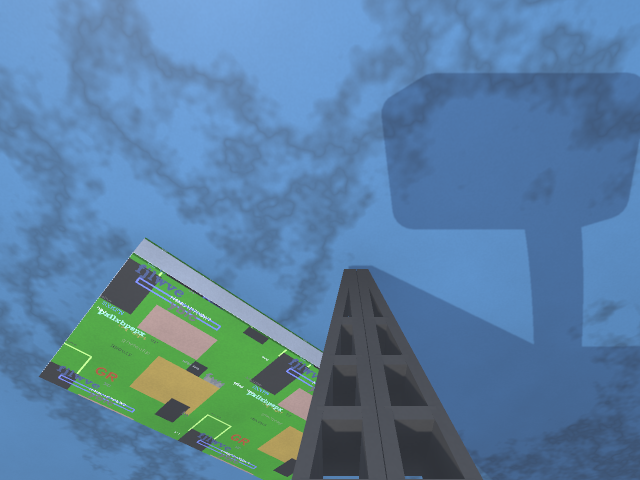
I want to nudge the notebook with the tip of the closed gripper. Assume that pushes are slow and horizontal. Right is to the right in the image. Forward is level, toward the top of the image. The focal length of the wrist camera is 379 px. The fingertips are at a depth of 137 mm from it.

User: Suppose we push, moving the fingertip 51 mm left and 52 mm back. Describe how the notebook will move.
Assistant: It slides along with almost no turn.

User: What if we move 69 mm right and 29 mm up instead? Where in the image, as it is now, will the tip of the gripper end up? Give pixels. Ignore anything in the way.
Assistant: (598, 341)

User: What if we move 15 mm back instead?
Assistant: (353, 310)
